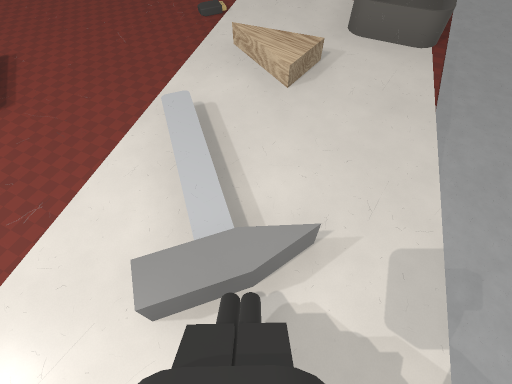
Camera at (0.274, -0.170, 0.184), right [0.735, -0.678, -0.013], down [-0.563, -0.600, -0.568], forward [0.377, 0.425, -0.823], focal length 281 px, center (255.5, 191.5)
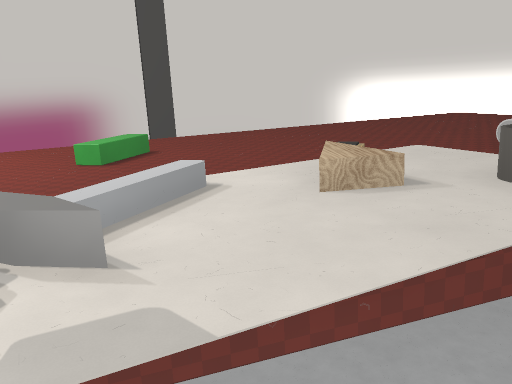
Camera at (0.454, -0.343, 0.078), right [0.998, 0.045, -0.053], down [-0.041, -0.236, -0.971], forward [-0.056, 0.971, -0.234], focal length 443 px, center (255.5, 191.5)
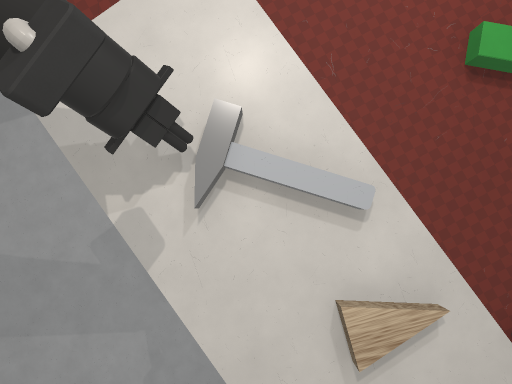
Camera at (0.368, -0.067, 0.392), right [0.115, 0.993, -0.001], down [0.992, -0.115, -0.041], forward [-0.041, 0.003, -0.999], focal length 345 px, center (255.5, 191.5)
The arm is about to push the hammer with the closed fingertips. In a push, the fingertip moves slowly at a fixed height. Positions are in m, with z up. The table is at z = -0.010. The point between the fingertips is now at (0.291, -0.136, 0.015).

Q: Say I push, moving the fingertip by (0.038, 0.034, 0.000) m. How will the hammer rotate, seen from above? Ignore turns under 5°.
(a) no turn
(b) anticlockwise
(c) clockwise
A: b

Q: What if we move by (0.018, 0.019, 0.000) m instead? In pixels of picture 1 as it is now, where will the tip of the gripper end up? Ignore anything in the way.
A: (242, 262)

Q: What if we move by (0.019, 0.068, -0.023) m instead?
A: (203, 227)

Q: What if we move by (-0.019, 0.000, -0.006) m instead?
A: (215, 334)
